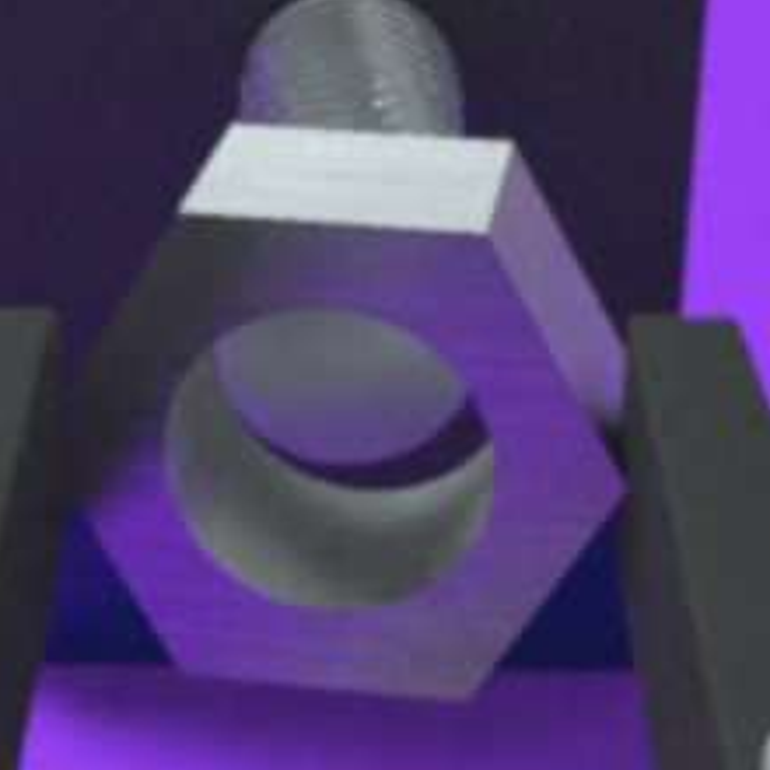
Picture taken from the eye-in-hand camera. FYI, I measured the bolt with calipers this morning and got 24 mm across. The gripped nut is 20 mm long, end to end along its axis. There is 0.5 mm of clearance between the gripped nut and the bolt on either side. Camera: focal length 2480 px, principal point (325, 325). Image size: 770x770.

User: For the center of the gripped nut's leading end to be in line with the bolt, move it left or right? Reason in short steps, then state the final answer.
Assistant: Leading end at (366, 355), bolt at (347, 354)
Gap along the axis ≈ 11.5 mm
Pushed straight on, it lands at (366, 292)
Its miss has a component of 18.7 px right
Scale that way ≈ 11.56 px/mm
Offset = 18.7 / 11.56 = 1.6 mm
=> Left
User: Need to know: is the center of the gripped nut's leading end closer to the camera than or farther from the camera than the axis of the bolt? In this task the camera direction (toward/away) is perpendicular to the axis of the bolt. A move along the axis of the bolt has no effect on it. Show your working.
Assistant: Leading end at (366, 355), bolt at (347, 354)
Gap along the axis ≈ 11.5 mm
Pushed straight on, it lands at (366, 292)
Its miss has a component of 61.5 px closer to the camera
Scale that way ≈ 10.26 px/mm
Offset = 61.5 / 10.26 = 6.0 mm
=> Closer
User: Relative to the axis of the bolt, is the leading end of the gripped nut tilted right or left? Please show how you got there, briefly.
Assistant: Leading end at (366, 355)
20 mm back along its center line: (328, 461)
If it were straight, that would be at (367, 482)
The difference has a component of 39.6 px left
At about 13.41 px/mm, that's 39.6 / 13.41 = 3.0 mm
Its rear end leans asin(3.0 / 20) = 9° that way, so its leading end points right
=> Right
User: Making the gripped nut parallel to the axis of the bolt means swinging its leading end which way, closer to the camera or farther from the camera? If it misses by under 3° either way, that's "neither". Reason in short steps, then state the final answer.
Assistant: Leading end at (366, 355)
20 mm back along its center line: (328, 461)
If it were straight, that would be at (367, 482)
The difference has a component of 18.2 px closer to the camera
At about 11.54 px/mm, that's 18.2 / 11.54 = 1.6 mm
Its rear end leans asin(1.6 / 20) = 5° that way, so its leading end points farther from the camera
=> Closer
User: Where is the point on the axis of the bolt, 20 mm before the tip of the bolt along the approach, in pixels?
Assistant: (346, 471)
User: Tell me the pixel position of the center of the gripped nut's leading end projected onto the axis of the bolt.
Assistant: (347, 419)
